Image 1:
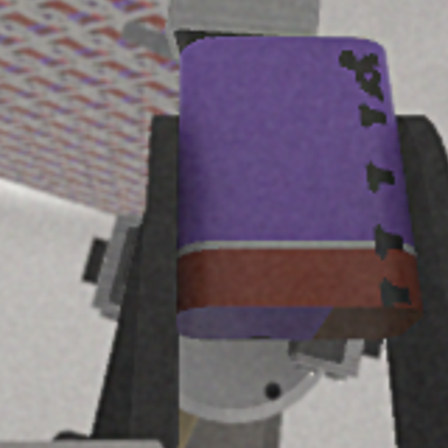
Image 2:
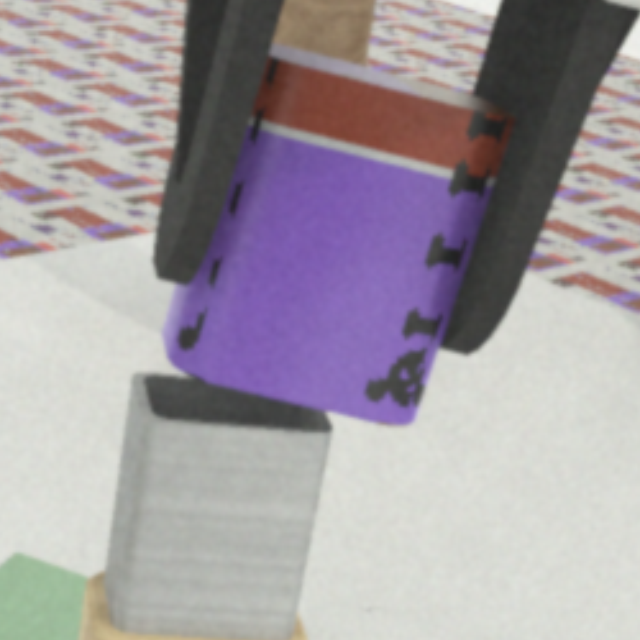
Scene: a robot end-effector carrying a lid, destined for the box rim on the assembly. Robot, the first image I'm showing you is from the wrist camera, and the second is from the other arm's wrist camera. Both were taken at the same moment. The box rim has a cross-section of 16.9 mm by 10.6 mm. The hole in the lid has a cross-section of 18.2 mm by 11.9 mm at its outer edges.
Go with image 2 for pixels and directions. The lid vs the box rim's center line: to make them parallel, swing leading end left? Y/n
No
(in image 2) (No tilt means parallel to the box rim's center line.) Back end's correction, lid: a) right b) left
b
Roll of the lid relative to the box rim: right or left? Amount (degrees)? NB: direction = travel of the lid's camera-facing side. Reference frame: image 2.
Left, 5°
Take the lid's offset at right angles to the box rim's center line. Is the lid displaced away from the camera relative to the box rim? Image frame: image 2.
Yes
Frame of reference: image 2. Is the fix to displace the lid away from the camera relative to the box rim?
No
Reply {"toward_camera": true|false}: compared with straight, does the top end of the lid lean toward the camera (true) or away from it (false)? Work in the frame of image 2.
{"toward_camera": false}
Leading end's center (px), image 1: [279, 71]
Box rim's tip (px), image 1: [241, 51]
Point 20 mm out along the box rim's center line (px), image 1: [218, 226]
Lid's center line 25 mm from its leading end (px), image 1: [293, 302]
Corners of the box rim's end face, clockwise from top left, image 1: [162, 25], [317, 39], [313, 75], [173, 61]
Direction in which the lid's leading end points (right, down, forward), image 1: [0.00, -0.85, 0.52]
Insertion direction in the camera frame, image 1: [0.14, -0.91, 0.40]
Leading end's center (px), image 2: [284, 378]
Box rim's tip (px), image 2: [230, 401]
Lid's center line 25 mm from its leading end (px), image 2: [369, 100]
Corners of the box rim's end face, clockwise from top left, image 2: [129, 370], [312, 384], [336, 434], [142, 420]
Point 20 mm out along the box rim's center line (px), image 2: [266, 184]
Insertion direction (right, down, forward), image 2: [-0.11, 0.89, 0.44]
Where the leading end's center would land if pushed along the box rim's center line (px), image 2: [280, 402]
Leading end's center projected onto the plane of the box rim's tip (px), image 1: [281, 52]
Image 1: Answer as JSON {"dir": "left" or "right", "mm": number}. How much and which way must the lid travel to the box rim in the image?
{"dir": "left", "mm": 4.6}
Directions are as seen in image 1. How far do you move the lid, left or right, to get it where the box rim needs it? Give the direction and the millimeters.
4.6 mm left
